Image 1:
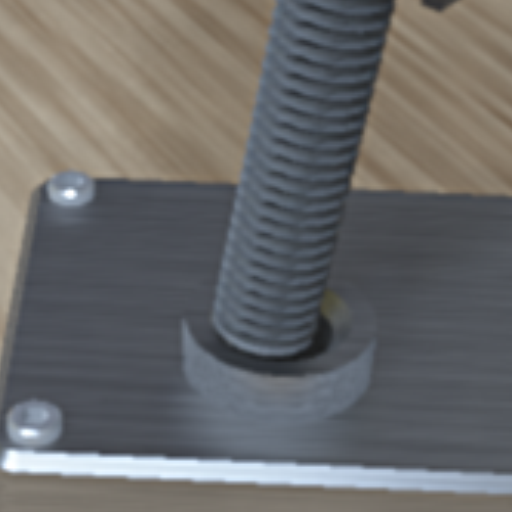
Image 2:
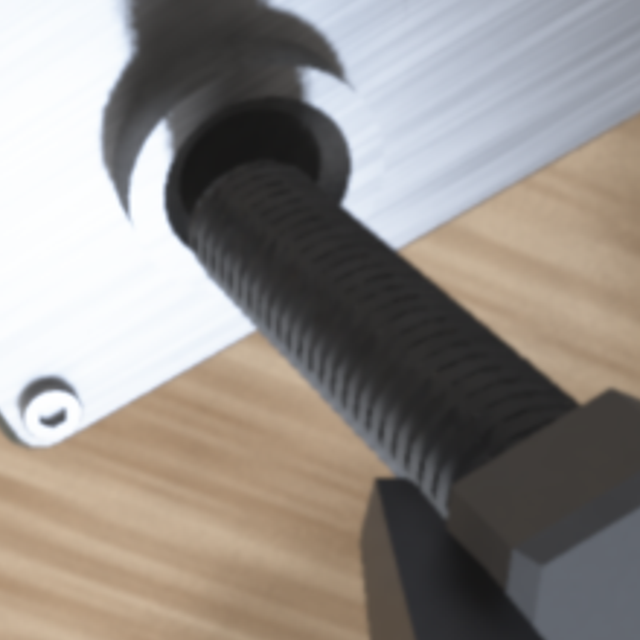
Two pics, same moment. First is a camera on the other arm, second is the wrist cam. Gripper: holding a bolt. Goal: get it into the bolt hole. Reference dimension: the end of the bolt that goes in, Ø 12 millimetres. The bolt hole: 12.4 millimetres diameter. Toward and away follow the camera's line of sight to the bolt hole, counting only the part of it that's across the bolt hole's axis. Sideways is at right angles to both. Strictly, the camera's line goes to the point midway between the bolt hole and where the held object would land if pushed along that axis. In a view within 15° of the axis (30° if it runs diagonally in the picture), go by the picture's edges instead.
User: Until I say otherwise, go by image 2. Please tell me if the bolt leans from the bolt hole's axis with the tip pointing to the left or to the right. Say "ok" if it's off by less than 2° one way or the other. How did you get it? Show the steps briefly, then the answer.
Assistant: Tip at [251, 222]
50 mm back along its center line: [567, 519]
If it were straight, that would be at [482, 564]
The difference has a component of 96.7 px to the right
At about 16.6 px/mm, that's 96.7 / 16.6 = 5.8 mm
Its back end leans asin(5.8 / 50) = 7° that way, so its tip points to the left
Answer: left
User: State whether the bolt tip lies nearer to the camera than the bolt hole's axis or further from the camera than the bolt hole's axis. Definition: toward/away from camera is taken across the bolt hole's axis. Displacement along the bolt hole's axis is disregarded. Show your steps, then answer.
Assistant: Image 2: tip at [251, 222], bolt hole at [256, 183]
Image 1: tip at [263, 325], bolt hole at [280, 317]
Let g be the gap along the axis, d the offset away from image 2's camera, and s the offset to the right in image 2
s ≈ -2.1 mm
In image 2 it looks 2.6 mm out along the axis: 0.52 g + 0.85 d + 0.01 s = 2.6
In image 1 it looks -1.0 mm out along the axis: 0.8 g - 0.6 d + 0.06 s = -1.0
Solving: g = 0.8 mm, d = 2.6 mm
Answer: further
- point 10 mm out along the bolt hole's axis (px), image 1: [286, 245]
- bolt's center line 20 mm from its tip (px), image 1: [296, 177]
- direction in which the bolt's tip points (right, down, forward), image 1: [-0.14, 0.78, 0.61]
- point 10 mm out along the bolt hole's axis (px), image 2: [293, 235]
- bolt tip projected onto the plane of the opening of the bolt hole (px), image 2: [249, 218]
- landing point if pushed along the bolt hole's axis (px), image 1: [262, 330]
